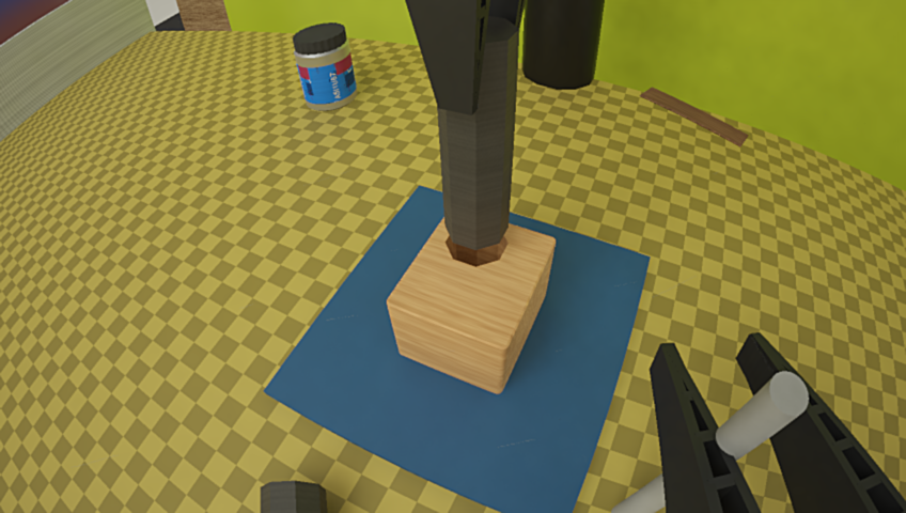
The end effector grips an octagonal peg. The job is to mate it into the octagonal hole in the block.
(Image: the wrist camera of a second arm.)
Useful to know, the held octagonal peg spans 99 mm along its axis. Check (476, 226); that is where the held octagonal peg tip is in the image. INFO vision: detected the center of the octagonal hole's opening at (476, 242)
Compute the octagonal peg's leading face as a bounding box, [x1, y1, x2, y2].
[446, 205, 507, 249]

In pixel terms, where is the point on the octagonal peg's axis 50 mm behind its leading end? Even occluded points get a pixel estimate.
(476, 140)

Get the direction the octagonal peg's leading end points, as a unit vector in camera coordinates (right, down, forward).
[0.03, 0.66, 0.75]

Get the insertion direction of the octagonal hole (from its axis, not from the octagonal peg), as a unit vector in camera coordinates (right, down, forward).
[0.03, 0.66, 0.75]

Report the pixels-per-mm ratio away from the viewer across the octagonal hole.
1.5

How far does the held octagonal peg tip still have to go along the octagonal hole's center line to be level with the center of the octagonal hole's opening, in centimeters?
1.1 cm

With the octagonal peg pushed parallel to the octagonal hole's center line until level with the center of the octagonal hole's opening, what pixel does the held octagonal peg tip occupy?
(476, 242)

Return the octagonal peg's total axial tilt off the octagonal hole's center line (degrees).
0 degrees
